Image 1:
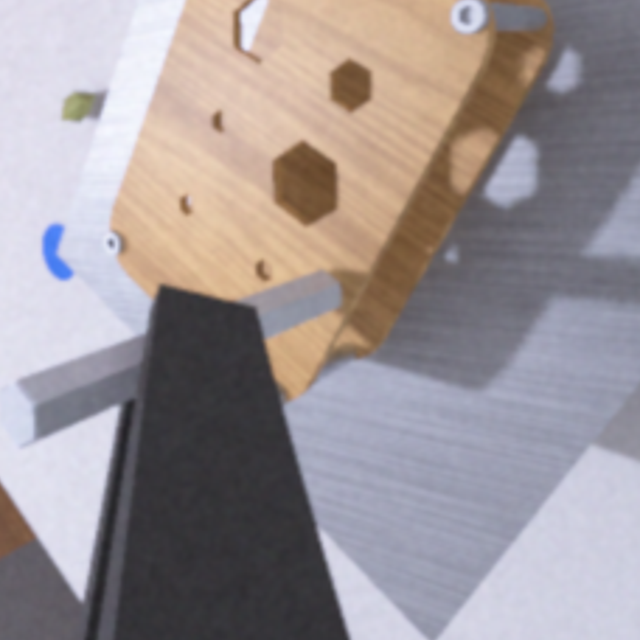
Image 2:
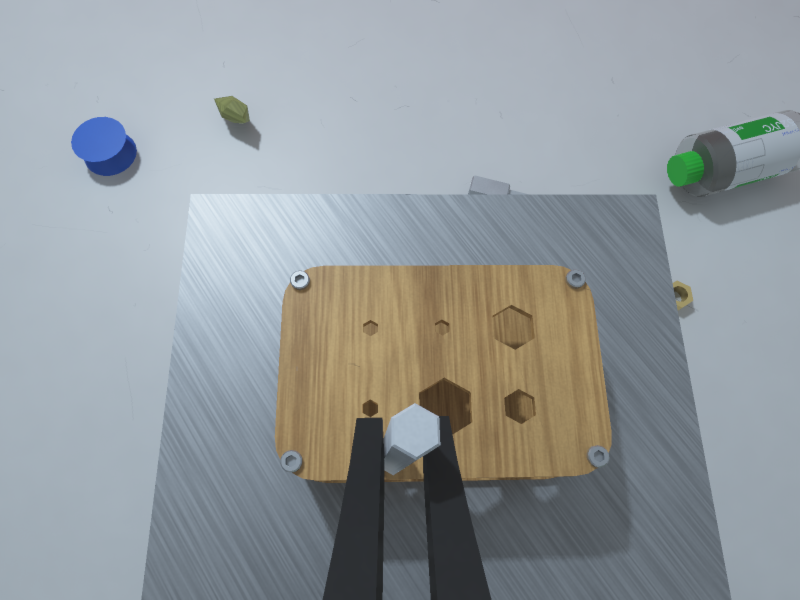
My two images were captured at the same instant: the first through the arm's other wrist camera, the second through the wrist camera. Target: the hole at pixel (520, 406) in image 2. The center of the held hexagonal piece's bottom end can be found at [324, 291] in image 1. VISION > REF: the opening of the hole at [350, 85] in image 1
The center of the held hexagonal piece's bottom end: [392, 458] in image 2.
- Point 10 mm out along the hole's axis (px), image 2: [527, 401]
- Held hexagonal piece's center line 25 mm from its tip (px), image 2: [397, 452]
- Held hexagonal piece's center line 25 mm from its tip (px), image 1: [251, 320]
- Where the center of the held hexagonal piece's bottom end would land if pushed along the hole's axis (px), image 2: [392, 459]

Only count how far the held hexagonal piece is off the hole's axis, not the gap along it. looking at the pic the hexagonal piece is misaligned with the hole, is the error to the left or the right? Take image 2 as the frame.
to the left

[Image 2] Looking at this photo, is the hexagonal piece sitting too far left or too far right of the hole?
It's sitting too far left.
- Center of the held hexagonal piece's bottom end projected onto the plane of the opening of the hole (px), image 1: [327, 289]
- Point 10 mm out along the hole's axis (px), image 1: [322, 88]

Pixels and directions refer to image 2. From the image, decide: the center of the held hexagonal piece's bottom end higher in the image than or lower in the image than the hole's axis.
Lower

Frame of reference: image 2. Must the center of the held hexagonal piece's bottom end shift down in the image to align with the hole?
No

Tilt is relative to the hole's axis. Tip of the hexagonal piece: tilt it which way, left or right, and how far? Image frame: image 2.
2° to the right

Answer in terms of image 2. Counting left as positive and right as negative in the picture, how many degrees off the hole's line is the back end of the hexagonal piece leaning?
-2°

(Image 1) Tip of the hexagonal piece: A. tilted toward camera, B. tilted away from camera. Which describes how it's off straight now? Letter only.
B

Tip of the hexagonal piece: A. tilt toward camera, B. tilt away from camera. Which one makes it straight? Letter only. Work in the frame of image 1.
A

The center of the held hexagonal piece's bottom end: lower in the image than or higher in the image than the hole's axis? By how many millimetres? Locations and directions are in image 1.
38.1 mm lower

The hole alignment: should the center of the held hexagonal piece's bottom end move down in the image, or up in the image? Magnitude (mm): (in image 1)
38.1 mm up
